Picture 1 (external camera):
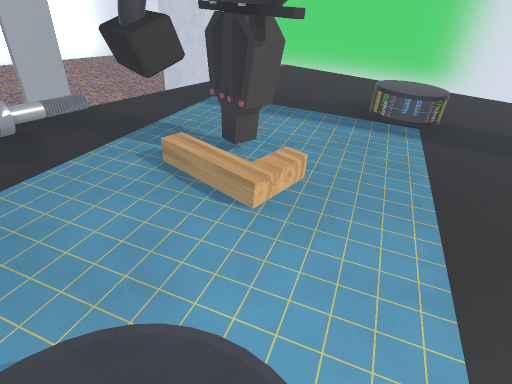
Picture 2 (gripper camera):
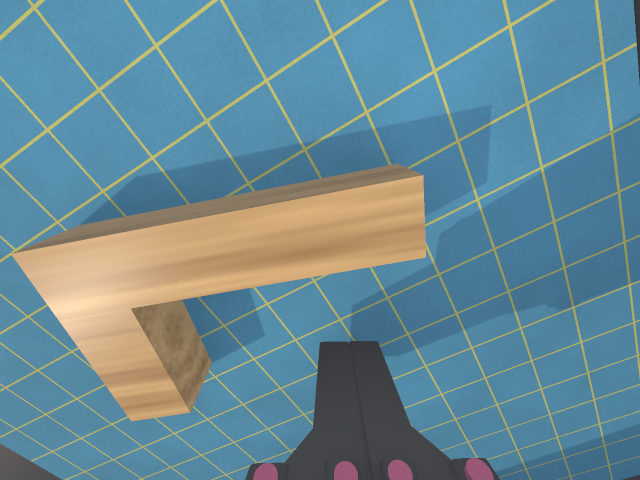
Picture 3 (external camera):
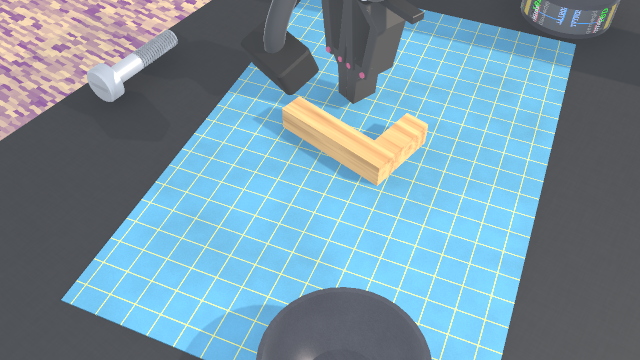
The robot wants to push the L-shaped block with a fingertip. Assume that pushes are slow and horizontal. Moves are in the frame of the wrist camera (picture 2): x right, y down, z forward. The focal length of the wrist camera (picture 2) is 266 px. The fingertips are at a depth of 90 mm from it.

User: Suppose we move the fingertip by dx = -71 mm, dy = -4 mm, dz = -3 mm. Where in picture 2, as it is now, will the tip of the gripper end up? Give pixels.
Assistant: (132, 360)

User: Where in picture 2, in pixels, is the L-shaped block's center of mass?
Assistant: (205, 275)

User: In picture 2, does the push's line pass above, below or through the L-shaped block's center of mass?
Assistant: Below it

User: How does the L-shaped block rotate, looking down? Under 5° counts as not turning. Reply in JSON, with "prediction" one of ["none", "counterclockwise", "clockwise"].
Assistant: {"prediction": "clockwise"}

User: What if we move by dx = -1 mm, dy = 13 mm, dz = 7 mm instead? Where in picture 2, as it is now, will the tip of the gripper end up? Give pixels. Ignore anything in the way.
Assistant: (343, 394)

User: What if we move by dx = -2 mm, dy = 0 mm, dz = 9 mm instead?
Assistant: (340, 356)
